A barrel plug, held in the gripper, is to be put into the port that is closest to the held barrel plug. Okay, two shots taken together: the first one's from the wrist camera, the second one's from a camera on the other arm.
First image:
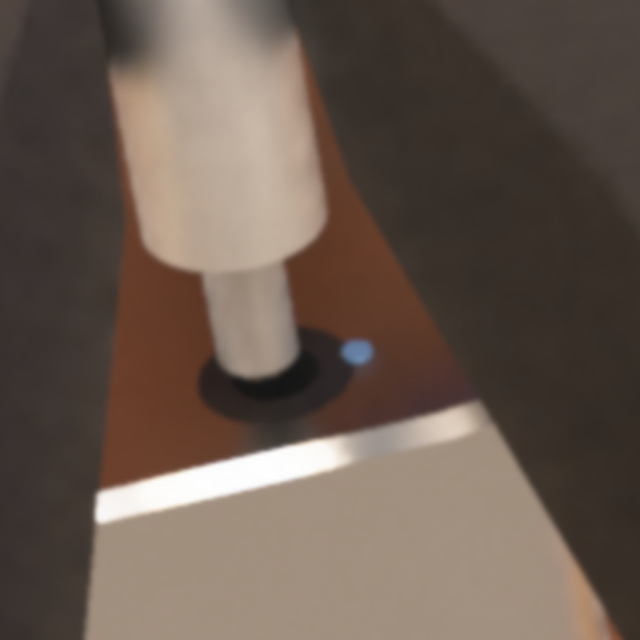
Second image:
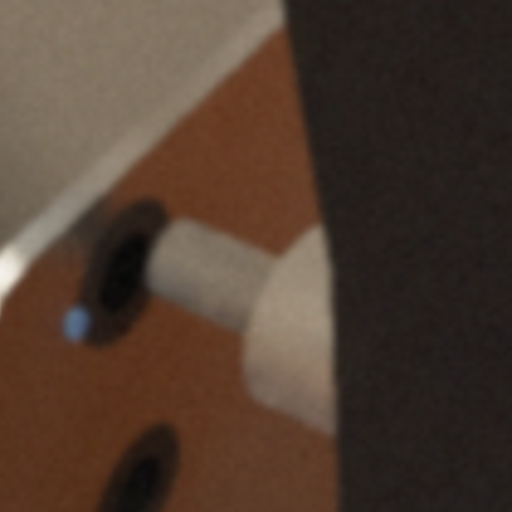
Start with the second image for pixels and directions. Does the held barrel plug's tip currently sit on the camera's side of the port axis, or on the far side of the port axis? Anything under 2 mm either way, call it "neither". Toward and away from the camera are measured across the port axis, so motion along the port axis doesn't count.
neither

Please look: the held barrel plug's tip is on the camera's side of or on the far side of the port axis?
camera's side

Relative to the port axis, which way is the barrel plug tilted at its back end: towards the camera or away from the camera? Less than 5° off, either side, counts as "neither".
neither

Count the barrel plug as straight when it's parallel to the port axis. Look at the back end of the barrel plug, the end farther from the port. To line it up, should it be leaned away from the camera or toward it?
Away
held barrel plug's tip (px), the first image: (260, 361)
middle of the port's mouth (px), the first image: (275, 373)
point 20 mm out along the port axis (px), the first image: (216, 116)
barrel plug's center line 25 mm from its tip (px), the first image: (198, 29)
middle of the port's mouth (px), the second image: (123, 273)
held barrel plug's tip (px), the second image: (163, 253)
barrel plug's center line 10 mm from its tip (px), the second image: (286, 308)
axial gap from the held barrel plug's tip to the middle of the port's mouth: 3 mm
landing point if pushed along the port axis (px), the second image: (130, 239)
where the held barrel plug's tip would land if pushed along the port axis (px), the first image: (267, 395)

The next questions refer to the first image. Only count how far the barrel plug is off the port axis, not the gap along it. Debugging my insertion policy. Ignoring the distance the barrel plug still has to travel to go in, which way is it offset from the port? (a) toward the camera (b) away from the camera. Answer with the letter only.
a

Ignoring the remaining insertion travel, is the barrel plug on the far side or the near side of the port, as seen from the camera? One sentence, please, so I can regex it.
It is on the near side.
